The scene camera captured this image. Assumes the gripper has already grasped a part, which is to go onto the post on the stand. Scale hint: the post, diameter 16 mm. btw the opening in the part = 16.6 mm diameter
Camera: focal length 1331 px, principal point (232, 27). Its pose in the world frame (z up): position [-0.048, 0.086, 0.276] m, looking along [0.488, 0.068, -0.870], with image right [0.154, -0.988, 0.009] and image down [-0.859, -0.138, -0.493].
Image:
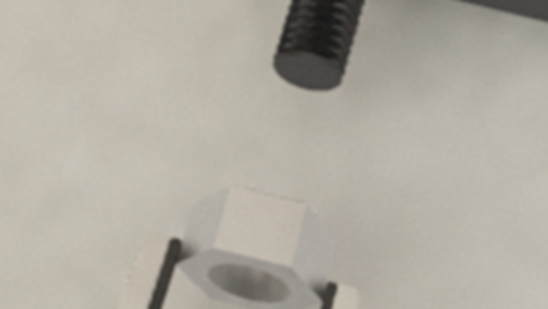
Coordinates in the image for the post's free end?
(306, 74)
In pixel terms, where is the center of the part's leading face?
(265, 221)
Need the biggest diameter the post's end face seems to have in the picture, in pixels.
68 px
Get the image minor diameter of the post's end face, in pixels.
31 px
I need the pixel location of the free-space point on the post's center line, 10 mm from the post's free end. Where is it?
(294, 115)
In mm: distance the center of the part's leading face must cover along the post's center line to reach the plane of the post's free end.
34.2 mm
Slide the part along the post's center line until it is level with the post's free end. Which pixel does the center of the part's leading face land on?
(307, 74)
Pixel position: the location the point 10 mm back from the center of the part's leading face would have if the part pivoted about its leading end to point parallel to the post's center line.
(251, 267)
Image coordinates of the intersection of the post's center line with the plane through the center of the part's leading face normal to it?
(263, 220)
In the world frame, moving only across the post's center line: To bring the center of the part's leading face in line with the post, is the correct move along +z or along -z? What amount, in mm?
0.0 mm
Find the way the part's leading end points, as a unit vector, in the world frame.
[0.99, -0.10, -0.06]
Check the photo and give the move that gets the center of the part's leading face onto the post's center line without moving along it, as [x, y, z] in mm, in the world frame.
[0.0, 0.3, 0.0]
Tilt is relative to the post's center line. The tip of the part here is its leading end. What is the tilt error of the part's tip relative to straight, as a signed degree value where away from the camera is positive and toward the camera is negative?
+4°
